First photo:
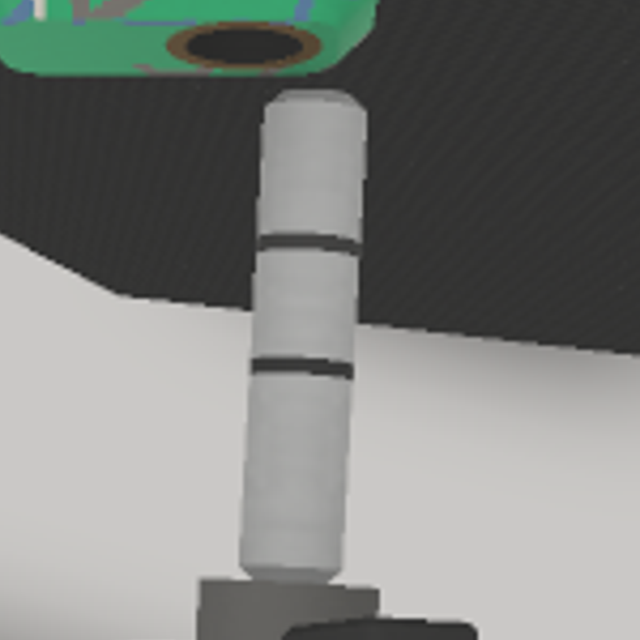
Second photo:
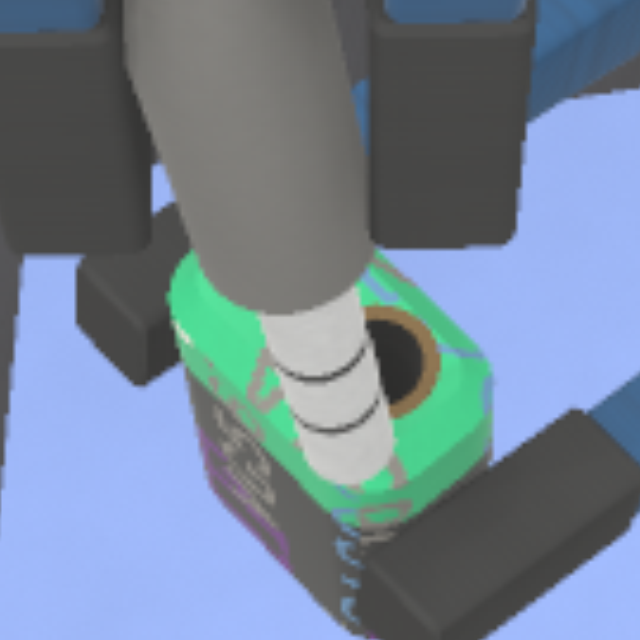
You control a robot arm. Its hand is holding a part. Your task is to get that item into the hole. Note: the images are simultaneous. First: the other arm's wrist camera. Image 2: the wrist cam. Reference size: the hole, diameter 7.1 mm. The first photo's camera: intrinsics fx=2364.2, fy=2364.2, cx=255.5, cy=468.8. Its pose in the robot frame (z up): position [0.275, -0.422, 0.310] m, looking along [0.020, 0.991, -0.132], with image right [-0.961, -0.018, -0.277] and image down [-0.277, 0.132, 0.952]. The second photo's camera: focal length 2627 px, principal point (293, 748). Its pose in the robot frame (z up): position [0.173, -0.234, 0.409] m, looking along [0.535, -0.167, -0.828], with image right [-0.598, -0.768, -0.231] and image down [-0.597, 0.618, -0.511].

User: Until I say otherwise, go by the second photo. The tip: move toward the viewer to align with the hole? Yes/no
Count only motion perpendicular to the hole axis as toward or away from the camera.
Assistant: no

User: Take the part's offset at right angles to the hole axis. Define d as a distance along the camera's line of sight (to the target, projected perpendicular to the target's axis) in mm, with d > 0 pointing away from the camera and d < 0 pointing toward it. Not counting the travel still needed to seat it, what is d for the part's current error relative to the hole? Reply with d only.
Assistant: -7.2

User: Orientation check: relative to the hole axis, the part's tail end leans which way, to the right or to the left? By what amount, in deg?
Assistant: 5° left

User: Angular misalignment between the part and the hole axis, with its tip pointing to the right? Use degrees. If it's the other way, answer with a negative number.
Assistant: +5

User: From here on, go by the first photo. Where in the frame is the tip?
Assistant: (316, 96)

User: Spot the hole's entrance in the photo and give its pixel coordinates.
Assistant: (244, 46)

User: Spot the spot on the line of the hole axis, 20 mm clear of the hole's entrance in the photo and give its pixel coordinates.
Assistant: (243, 379)

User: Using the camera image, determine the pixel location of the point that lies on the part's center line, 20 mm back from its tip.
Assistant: (298, 419)

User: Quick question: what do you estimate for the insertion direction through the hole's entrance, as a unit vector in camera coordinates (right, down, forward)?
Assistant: [0.00, -0.99, 0.13]

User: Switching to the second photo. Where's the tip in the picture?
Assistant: (351, 448)

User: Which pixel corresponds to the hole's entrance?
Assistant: (374, 363)

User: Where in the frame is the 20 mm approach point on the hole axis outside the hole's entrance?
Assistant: (365, 218)

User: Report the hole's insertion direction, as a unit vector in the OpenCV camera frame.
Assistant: [0.06, 0.32, 0.94]

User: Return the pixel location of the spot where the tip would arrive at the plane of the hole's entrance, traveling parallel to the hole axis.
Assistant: (351, 456)

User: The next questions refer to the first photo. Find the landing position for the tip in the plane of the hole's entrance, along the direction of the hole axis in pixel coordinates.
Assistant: (316, 76)
